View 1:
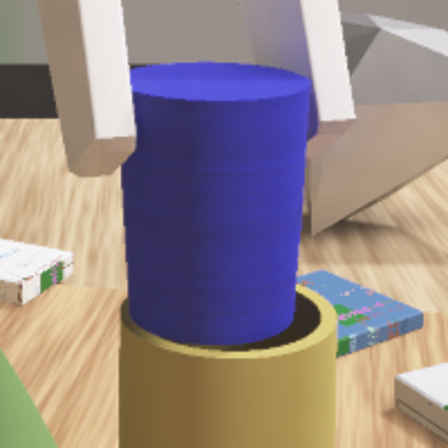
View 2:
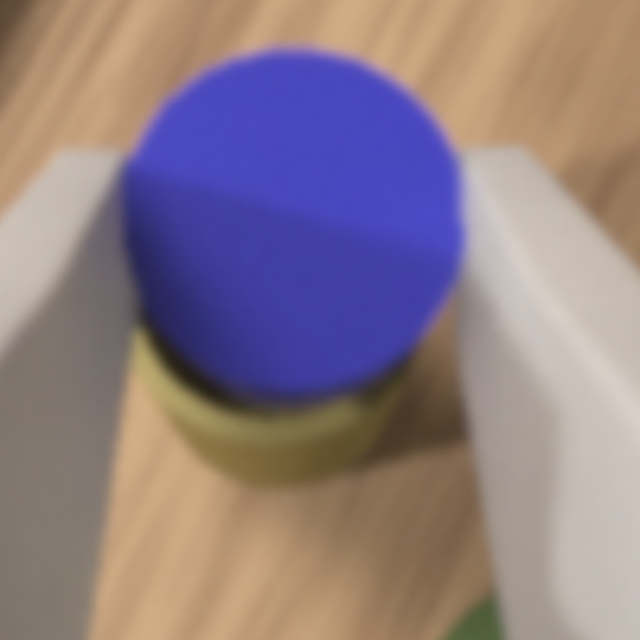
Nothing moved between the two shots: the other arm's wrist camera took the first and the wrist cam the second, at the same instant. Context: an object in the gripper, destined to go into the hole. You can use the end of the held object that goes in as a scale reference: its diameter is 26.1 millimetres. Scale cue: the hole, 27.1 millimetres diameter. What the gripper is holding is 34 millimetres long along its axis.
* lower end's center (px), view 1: [211, 310]
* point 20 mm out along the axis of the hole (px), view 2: [267, 241]
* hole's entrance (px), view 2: [270, 281]
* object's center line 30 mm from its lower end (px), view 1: [213, 104]
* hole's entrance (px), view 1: [227, 311]
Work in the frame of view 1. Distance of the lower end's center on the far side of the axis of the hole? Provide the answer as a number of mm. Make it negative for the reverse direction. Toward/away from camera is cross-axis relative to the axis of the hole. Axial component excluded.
0
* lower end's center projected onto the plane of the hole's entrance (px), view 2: [295, 285]
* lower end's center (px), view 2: [295, 285]
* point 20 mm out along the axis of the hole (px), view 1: [229, 174]
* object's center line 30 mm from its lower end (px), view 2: [294, 224]
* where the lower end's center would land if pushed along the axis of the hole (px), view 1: [211, 312]
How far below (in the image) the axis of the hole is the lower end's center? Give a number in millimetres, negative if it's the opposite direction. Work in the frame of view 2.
0
